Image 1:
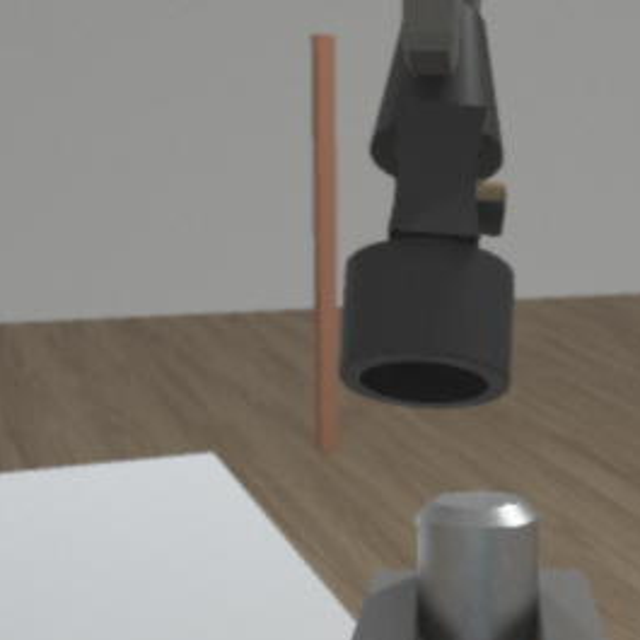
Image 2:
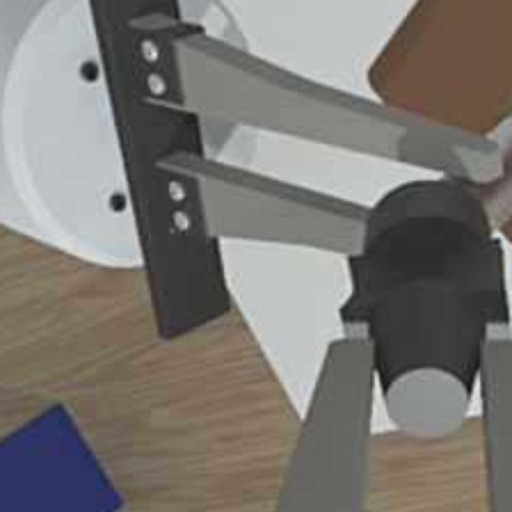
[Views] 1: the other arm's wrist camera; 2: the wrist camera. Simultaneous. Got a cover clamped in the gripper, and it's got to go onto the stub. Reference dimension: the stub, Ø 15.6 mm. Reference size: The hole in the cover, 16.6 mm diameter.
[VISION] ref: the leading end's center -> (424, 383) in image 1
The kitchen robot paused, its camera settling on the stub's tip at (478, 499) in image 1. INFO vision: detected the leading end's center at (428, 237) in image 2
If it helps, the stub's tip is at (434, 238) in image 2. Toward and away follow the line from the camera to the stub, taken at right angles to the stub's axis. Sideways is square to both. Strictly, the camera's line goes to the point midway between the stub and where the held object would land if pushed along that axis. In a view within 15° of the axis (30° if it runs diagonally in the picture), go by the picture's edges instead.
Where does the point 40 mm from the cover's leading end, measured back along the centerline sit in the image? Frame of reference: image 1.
(440, 95)
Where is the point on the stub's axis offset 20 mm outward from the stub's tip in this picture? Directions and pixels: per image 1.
(478, 338)
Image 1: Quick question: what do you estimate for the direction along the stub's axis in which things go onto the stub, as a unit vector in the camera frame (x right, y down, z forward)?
[0.00, 0.97, 0.25]
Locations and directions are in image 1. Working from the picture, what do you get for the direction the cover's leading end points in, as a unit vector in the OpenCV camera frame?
[-0.05, 0.99, -0.15]
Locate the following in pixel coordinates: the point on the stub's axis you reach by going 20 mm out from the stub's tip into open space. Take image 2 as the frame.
(389, 283)
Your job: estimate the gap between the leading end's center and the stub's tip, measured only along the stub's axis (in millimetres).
14.2 mm
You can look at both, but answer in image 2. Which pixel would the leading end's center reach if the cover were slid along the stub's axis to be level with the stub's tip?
(458, 207)
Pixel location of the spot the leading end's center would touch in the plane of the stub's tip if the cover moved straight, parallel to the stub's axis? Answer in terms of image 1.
(425, 492)
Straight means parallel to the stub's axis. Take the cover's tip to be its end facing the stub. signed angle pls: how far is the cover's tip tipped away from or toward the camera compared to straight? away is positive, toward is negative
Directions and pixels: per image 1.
-23.0°
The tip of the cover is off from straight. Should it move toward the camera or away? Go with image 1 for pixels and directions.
away
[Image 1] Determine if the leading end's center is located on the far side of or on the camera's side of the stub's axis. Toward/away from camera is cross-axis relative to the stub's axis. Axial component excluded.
Far side
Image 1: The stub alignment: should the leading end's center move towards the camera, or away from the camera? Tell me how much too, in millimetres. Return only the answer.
Towards, 5.4 mm
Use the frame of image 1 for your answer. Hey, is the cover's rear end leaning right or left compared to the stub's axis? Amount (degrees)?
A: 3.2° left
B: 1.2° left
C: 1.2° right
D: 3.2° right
D
